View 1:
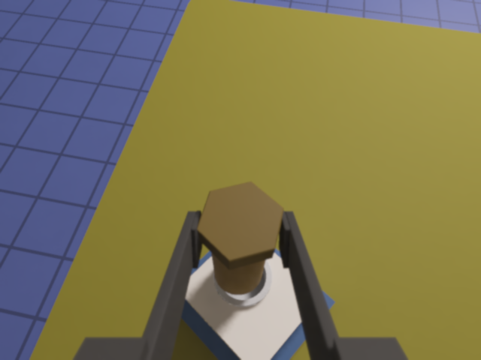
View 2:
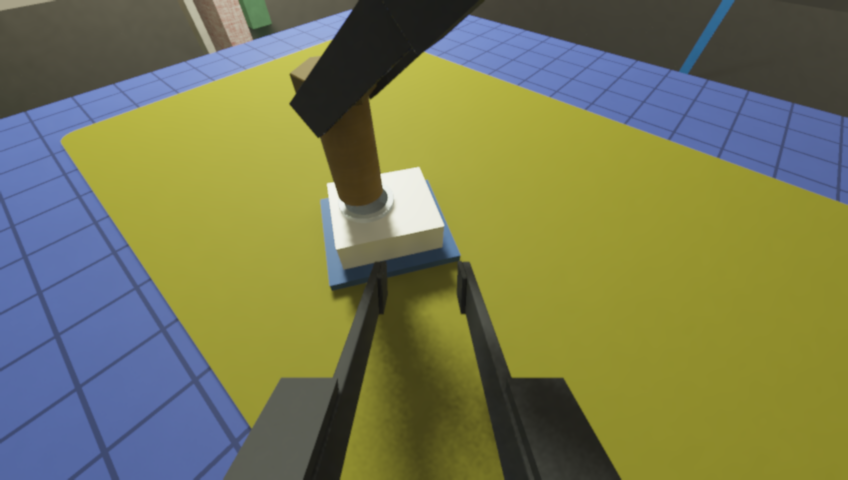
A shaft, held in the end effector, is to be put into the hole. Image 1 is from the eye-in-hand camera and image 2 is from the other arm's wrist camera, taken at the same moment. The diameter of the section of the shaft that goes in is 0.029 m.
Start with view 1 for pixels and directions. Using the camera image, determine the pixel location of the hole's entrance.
(242, 275)

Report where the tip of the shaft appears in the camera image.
(238, 271)

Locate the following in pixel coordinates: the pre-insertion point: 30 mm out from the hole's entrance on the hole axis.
(243, 262)

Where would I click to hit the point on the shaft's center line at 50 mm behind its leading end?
(239, 241)

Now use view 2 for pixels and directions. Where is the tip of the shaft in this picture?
(360, 192)

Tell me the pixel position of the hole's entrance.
(366, 198)

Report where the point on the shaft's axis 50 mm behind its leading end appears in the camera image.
(344, 119)

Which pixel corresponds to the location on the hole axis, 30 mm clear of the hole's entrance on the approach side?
(359, 161)

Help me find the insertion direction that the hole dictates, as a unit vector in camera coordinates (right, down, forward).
[0.00, 0.63, 0.77]

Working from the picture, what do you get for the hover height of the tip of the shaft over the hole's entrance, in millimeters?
7.7 mm

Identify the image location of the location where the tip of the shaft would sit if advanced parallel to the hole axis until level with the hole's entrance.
(362, 200)

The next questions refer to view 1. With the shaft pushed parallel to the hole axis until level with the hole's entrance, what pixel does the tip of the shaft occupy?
(238, 274)

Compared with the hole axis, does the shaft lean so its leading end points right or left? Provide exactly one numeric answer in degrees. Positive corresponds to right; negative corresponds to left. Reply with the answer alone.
-1

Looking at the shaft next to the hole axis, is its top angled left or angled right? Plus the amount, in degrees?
Right, 1°

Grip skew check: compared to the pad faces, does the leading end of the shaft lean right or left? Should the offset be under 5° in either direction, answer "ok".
ok

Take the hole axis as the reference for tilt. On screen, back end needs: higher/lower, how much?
Lower, 3°

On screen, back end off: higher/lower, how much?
Higher, 3°

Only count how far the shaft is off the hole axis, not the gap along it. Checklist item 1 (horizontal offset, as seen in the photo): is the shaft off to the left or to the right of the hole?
Left
